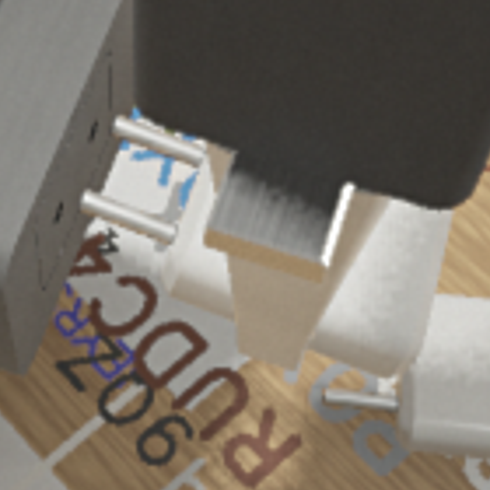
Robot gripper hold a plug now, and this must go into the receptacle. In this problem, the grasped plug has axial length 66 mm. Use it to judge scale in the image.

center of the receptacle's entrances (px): (76, 172)
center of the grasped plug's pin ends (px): (96, 161)
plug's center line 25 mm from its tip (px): (221, 208)
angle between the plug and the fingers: 99°
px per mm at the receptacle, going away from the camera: 1.0
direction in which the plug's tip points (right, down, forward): [-0.93, -0.36, 0.03]
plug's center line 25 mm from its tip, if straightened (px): (223, 200)
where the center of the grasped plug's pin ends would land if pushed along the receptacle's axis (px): (75, 154)
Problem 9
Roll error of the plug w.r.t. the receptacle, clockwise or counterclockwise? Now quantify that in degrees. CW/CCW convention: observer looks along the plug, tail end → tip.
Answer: 10° clockwise
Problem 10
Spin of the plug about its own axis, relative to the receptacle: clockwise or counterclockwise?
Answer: clockwise
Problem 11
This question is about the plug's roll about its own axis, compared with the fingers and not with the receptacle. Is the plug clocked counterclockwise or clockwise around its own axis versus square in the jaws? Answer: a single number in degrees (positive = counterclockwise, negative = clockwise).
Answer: -10
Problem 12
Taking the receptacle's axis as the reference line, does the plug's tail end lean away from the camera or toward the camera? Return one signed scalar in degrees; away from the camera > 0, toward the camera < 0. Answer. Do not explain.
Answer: 8
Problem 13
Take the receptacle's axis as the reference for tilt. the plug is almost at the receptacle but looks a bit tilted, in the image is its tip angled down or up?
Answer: its tip is angled up.
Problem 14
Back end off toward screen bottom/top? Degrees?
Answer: Toward screen bottom, 4°
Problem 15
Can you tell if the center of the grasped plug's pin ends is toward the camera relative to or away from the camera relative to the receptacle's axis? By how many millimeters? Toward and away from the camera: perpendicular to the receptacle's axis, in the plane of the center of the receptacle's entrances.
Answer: Can't tell exactly from this view: somewhere between 13.0 mm toward and 2.0 mm away. A closer look or another angle would help.
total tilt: 9°
